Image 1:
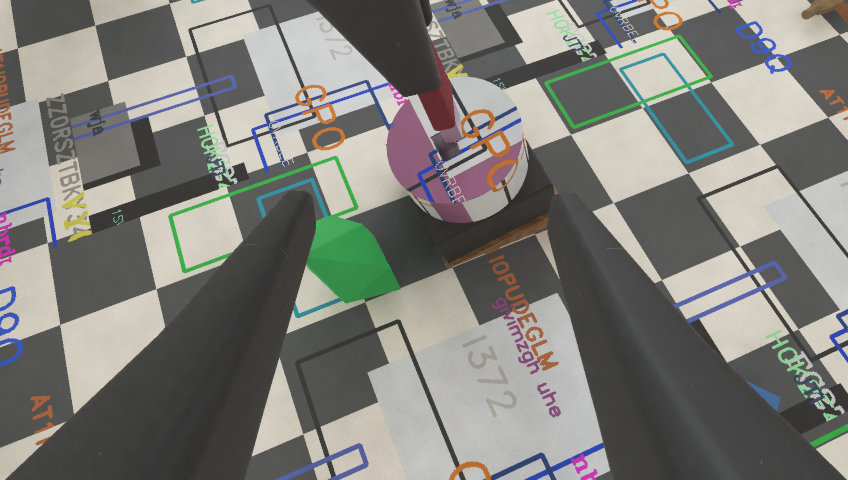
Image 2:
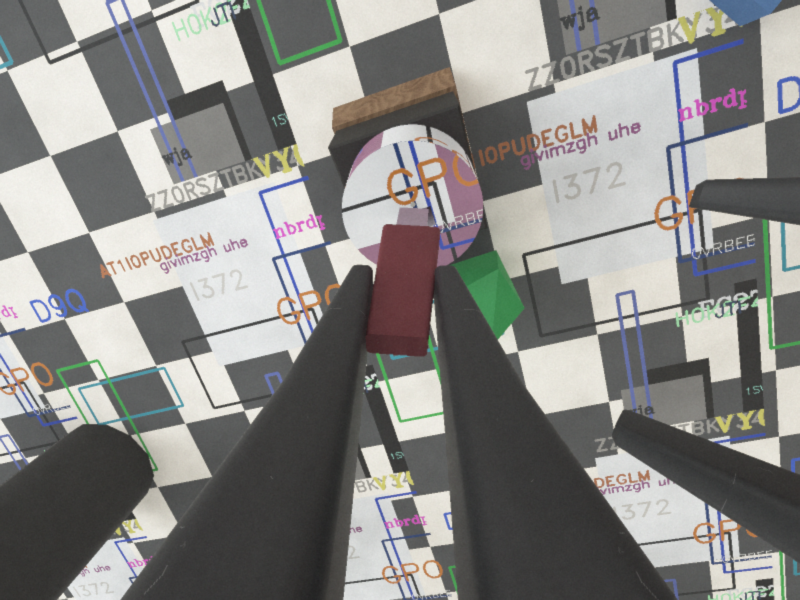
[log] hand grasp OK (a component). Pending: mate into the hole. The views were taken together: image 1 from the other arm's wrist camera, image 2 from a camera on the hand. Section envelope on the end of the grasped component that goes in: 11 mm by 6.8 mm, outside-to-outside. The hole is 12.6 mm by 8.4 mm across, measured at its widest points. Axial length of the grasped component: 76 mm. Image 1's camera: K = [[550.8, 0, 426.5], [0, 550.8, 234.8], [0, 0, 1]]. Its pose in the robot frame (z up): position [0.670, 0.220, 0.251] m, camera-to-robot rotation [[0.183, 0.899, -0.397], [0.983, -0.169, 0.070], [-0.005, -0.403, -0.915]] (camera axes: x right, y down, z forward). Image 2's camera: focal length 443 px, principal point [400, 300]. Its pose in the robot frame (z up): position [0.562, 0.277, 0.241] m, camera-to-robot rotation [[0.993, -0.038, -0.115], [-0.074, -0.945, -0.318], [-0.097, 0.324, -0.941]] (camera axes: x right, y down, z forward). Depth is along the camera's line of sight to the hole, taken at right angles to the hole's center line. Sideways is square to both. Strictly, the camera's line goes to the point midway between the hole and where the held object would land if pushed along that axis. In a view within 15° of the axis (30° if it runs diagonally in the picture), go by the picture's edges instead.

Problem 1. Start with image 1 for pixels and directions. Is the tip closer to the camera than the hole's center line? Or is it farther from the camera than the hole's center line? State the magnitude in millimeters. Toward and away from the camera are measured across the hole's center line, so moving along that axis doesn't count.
0 mm

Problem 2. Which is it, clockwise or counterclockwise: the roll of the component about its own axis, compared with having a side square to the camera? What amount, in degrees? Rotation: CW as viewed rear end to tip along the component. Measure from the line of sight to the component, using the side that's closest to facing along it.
Clockwise, 16°
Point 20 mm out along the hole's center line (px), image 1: [433, 121]
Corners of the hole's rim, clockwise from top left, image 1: [430, 137], [448, 127], [461, 151], [443, 161]

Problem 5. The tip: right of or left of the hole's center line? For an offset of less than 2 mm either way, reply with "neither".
Right

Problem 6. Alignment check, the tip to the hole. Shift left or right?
Left

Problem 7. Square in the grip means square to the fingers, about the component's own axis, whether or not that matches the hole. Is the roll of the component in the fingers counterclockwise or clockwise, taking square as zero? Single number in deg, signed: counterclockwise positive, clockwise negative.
-1

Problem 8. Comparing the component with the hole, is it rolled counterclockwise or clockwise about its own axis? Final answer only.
Clockwise
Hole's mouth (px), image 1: [445, 144]
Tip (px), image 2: [413, 215]

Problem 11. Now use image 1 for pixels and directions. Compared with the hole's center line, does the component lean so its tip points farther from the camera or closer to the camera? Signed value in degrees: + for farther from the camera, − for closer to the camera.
-4

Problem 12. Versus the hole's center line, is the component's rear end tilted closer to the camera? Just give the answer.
No
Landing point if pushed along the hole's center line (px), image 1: [457, 137]
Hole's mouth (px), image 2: [418, 220]
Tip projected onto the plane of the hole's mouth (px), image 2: [413, 208]
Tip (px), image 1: [453, 130]
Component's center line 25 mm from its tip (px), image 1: [436, 93]
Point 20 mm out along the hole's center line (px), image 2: [419, 242]
